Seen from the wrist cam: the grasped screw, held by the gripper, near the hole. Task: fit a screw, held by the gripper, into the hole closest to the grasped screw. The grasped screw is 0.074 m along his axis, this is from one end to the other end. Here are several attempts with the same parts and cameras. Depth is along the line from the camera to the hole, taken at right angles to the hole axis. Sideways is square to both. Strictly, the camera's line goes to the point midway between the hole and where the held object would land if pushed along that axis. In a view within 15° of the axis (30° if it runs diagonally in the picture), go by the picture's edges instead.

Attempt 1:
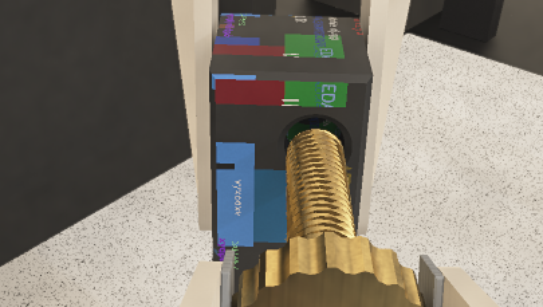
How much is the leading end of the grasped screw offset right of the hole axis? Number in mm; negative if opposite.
0.0
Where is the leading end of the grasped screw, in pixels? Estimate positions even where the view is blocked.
(315, 152)
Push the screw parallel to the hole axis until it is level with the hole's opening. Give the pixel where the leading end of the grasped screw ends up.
(314, 147)

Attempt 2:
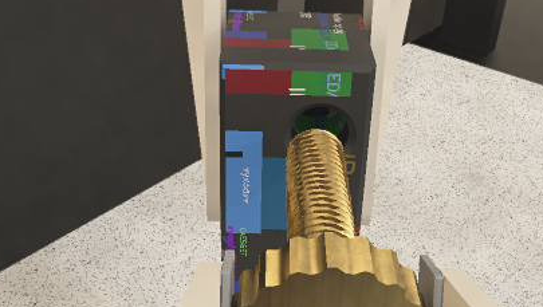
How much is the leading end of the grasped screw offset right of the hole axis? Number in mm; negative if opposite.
-1.9
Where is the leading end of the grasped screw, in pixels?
(315, 152)
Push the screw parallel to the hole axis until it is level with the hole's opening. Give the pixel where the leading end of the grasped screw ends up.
(313, 134)

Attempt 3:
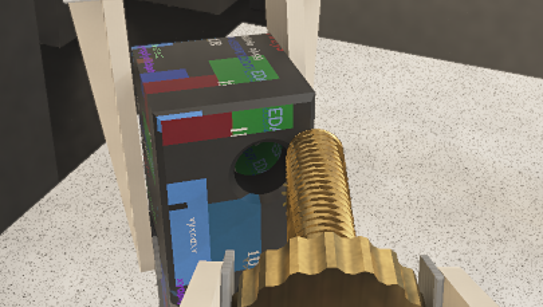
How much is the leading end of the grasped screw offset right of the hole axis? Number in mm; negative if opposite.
+14.4
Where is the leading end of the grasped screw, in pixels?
(315, 152)
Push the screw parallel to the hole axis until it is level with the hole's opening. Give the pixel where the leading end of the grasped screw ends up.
(312, 148)

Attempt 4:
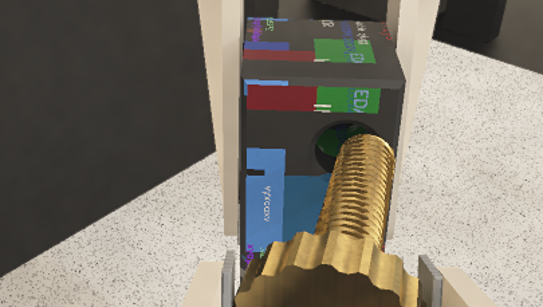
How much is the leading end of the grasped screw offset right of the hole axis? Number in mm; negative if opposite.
+5.4
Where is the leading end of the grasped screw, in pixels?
(366, 158)
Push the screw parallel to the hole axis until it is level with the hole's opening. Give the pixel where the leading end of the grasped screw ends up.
(366, 155)

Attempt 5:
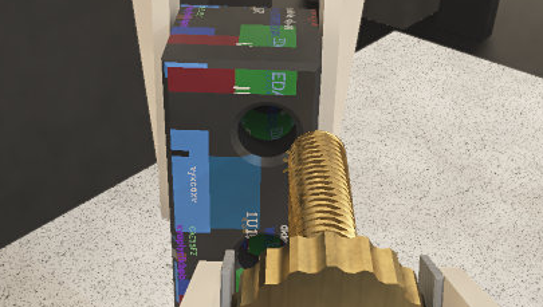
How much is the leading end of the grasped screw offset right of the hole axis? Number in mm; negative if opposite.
+13.9
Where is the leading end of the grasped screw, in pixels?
(317, 154)
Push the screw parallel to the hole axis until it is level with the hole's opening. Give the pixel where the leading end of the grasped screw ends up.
(316, 139)

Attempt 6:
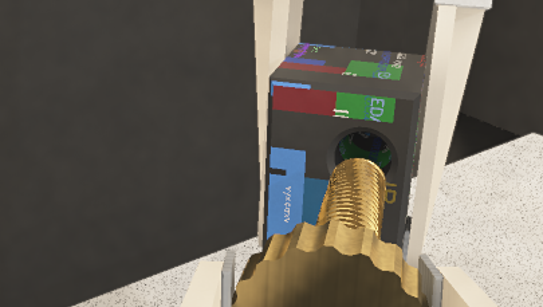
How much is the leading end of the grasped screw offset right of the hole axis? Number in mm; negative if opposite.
+0.8
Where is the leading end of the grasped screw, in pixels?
(357, 183)
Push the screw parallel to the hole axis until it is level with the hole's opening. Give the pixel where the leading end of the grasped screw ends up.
(362, 169)

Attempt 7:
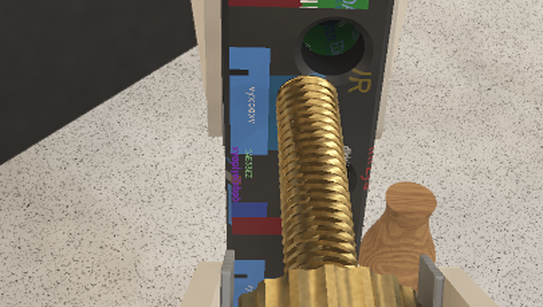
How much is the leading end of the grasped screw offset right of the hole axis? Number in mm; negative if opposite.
-8.2
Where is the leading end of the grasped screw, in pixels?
(306, 96)
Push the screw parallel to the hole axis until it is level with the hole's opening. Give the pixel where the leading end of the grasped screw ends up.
(304, 75)
